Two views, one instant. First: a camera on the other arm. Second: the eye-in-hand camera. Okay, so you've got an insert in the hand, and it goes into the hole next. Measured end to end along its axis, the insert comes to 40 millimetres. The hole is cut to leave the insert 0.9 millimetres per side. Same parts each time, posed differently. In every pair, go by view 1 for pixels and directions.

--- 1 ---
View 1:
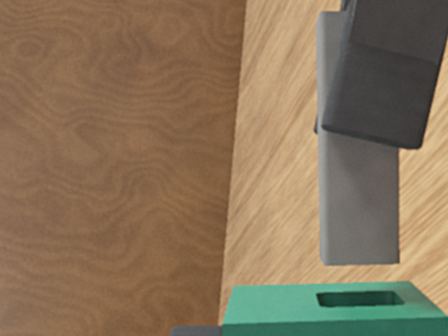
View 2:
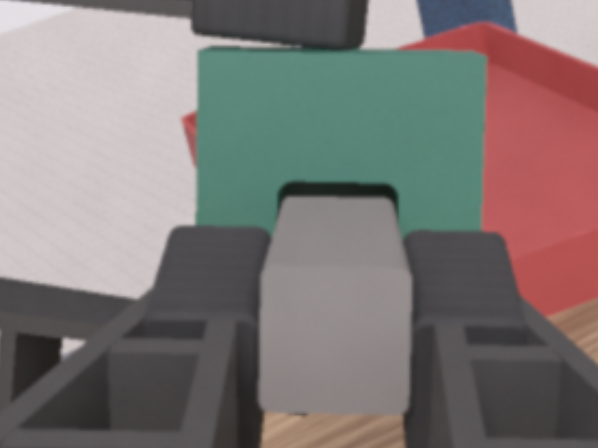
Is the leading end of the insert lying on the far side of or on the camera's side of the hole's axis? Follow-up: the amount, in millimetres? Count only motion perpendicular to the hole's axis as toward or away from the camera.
0 mm
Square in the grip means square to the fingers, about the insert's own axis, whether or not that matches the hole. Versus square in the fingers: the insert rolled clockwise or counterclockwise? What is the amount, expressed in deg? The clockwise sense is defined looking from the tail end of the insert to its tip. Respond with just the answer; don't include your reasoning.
0 deg
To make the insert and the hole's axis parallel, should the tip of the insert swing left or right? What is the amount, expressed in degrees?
0 deg
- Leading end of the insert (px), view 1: [358, 260]
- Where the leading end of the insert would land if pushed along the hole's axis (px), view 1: [358, 298]
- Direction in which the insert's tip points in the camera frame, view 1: [0.01, 0.99, 0.14]

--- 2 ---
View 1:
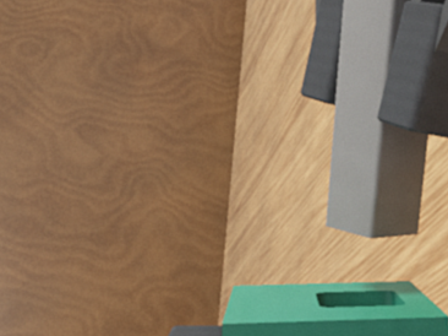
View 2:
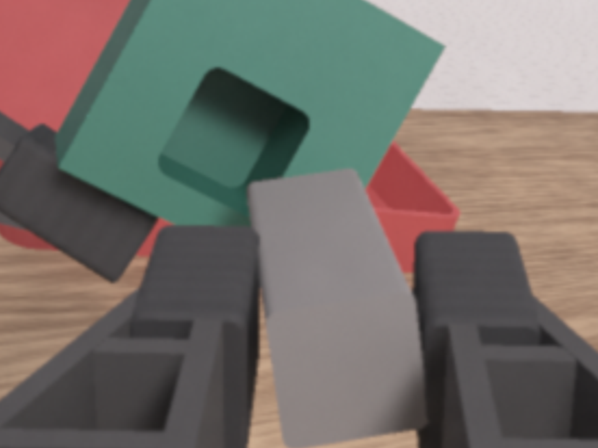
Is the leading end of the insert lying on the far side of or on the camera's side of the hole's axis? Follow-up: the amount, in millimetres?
Far side, 10 mm
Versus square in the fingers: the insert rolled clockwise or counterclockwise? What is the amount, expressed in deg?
Counterclockwise, 8 deg
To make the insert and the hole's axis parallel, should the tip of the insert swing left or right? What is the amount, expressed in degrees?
Right, 6 deg
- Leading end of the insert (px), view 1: [371, 229]
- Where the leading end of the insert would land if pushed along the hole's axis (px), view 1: [372, 288]
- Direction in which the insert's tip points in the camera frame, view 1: [-0.08, 0.97, 0.22]

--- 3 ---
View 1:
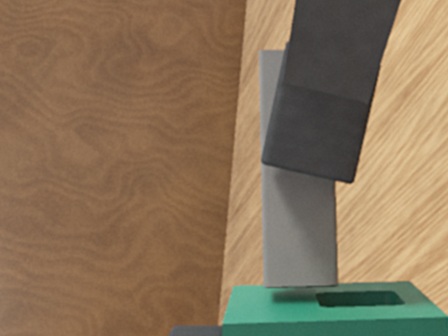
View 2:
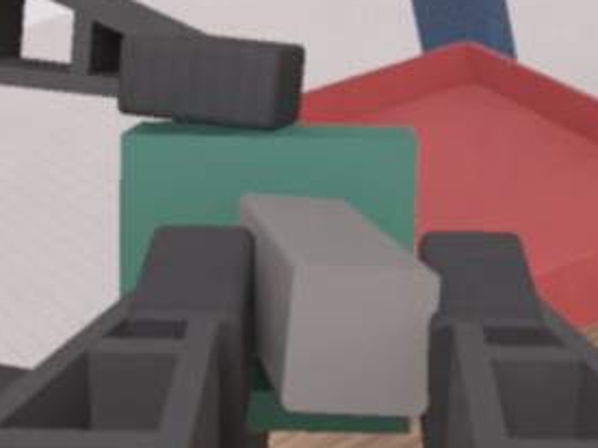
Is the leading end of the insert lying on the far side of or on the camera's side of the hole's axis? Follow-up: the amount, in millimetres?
Far side, 2 mm
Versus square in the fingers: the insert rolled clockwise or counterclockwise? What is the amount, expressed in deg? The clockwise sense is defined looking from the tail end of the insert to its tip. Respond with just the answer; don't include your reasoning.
Clockwise, 5 deg
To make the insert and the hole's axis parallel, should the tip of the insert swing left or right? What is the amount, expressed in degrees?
Left, 1 deg
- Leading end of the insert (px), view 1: [302, 286]
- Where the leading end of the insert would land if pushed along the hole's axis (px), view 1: [302, 297]
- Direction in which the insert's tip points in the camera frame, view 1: [0.03, 1.00, -0.05]

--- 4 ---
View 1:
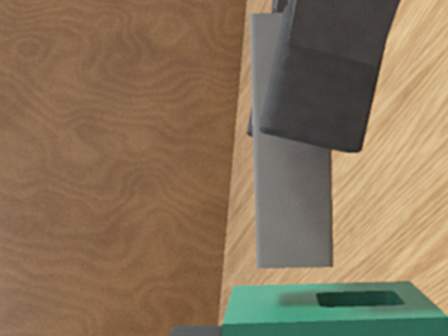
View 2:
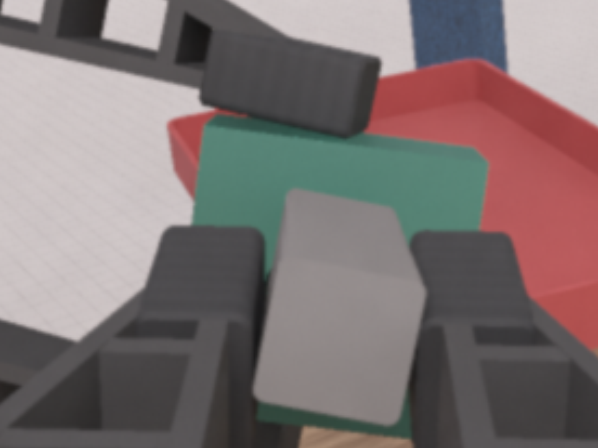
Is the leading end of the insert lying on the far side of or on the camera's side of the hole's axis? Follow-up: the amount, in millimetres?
Camera's side, 1 mm
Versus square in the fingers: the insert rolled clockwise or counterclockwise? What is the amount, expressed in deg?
Clockwise, 10 deg
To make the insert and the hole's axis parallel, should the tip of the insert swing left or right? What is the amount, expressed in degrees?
0 deg
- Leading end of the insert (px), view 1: [296, 263]
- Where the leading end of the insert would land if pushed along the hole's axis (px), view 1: [297, 300]
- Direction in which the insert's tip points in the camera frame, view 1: [0.02, 0.99, 0.12]
